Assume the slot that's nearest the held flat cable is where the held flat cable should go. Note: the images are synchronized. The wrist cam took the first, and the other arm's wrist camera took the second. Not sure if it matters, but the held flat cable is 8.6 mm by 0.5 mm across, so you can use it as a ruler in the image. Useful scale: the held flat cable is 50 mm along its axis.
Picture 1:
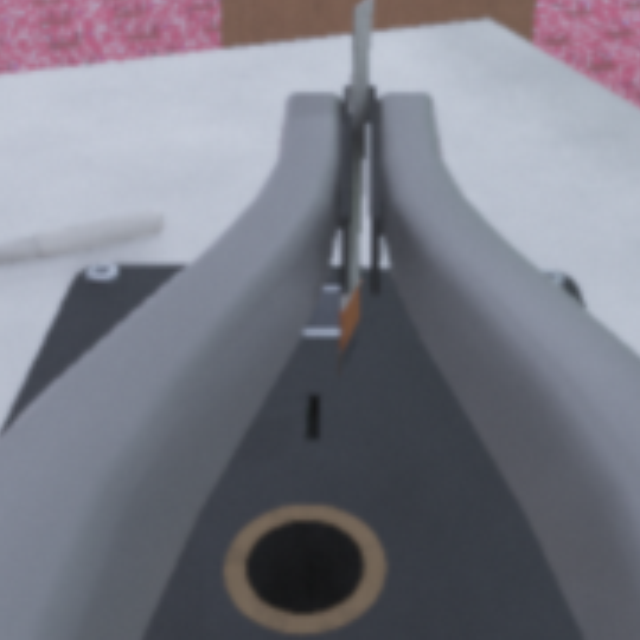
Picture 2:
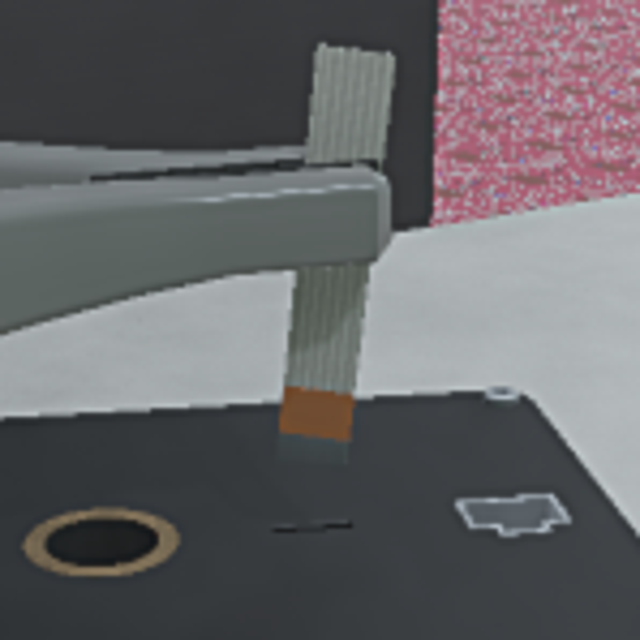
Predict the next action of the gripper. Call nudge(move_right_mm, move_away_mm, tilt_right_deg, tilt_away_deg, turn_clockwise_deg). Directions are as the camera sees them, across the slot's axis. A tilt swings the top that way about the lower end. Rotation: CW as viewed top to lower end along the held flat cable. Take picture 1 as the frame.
nudge(-4.7, 1.2, -2, -5, -14)
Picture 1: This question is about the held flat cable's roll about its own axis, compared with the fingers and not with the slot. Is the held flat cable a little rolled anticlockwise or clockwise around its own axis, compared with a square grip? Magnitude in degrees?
clockwise, 14 deg
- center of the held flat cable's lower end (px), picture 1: (347, 360)
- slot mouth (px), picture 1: (313, 415)
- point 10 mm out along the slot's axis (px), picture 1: (313, 358)
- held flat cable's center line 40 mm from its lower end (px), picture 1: (360, 79)
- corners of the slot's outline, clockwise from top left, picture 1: (309, 393), (320, 394), (318, 439), (306, 438)
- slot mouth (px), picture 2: (312, 526)
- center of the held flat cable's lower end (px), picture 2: (310, 465)
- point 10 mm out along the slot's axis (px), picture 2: (312, 454)
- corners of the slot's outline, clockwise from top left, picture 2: (274, 526), (348, 521), (350, 526), (275, 531)
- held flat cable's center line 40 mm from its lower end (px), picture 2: (347, 137)
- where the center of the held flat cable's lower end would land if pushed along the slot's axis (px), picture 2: (310, 543)
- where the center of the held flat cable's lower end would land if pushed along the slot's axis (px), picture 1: (346, 421)
